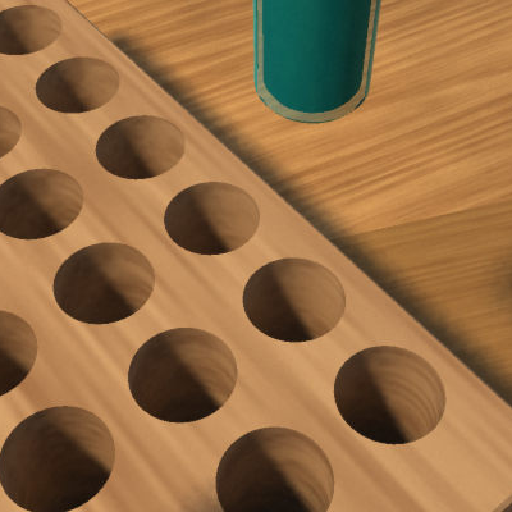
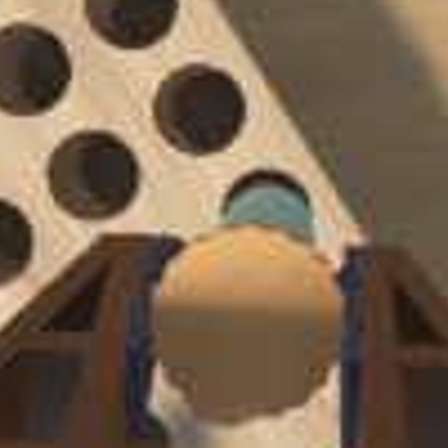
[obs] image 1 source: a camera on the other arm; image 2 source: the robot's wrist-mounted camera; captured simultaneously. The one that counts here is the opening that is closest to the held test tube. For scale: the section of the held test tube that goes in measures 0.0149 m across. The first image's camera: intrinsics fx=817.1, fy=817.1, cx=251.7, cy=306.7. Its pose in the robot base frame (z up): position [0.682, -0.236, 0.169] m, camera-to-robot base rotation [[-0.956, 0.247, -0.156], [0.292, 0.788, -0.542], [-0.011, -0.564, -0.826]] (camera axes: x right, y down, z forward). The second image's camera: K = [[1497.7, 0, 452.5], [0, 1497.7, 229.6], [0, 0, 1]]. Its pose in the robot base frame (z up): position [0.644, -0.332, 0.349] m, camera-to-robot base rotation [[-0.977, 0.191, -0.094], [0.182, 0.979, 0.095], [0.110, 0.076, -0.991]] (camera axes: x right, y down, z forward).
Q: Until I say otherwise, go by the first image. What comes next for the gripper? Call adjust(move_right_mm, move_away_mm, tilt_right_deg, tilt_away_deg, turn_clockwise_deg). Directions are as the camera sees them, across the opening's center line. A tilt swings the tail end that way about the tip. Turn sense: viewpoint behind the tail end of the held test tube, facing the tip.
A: adjust(-0.8, -0.6, 0, 0, 0)
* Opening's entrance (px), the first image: (294, 298)
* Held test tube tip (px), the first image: (311, 87)
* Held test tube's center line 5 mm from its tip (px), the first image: (313, 55)
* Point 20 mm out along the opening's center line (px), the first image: (298, 225)
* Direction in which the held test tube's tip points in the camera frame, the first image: [0.02, 0.56, 0.83]
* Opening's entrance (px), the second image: (266, 214)
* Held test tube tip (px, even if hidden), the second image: (268, 230)
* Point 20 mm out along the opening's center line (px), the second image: (265, 221)
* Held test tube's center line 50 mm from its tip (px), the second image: (261, 260)
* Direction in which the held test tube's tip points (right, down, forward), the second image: [-0.10, -0.08, 0.99]
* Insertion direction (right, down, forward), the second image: [-0.11, -0.08, 0.99]
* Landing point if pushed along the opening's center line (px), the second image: (271, 212)
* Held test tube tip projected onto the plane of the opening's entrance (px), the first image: (298, 296)
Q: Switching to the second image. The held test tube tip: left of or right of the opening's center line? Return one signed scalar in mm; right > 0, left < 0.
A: 0.9
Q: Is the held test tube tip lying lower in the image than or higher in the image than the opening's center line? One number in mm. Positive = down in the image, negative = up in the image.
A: -0.4
